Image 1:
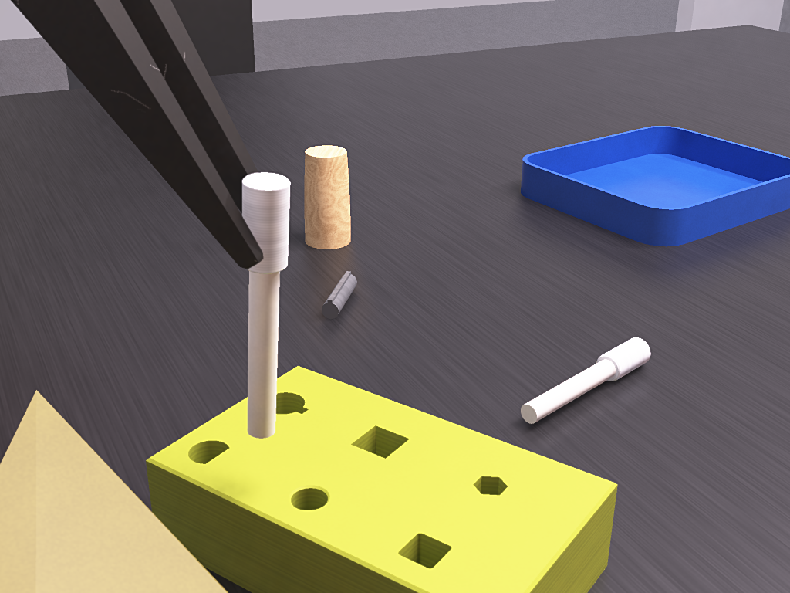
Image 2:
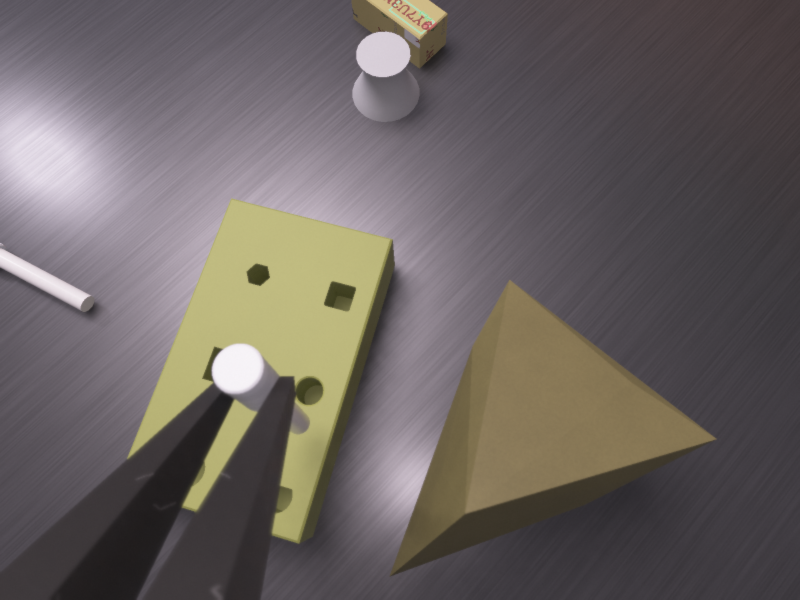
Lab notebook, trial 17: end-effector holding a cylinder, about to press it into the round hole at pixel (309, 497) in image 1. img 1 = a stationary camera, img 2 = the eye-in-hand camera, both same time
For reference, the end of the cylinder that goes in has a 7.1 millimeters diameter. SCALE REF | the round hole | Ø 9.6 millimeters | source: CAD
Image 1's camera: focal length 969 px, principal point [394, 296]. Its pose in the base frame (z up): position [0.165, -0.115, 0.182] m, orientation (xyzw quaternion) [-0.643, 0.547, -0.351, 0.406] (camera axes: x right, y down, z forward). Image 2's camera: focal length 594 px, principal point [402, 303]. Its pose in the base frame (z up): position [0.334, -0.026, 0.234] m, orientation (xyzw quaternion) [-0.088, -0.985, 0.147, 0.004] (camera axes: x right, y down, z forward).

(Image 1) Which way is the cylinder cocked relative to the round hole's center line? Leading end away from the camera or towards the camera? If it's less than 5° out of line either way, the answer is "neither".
neither
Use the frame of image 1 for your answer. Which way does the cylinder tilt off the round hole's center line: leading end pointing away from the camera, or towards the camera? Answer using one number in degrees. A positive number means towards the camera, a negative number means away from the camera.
-1
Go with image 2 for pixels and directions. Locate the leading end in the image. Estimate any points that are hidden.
[298, 422]
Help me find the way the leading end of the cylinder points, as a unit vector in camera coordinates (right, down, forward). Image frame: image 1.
[-0.08, 0.90, 0.44]
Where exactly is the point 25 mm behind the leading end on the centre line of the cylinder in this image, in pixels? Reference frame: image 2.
[281, 407]
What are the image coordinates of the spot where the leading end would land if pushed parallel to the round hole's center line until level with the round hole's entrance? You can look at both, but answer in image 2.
[308, 427]
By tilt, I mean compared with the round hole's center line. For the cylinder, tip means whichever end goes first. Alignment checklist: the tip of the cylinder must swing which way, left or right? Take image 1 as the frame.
right
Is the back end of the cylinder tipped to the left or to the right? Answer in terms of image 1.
right
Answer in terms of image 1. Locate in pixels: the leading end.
[261, 430]
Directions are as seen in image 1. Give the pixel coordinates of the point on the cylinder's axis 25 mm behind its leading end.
[263, 344]
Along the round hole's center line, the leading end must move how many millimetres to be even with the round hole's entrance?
17.9 mm
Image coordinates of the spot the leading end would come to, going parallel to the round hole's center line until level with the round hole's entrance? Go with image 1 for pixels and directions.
[264, 488]
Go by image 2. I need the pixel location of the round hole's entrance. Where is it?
[309, 391]
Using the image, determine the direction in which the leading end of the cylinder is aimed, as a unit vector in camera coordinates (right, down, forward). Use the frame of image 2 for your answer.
[0.03, 0.36, 0.93]
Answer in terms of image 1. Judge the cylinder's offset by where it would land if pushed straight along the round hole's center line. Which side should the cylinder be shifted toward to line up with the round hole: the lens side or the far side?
the lens side
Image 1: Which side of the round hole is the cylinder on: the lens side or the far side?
the far side
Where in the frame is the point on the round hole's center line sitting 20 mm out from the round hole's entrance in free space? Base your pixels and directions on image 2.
[298, 381]
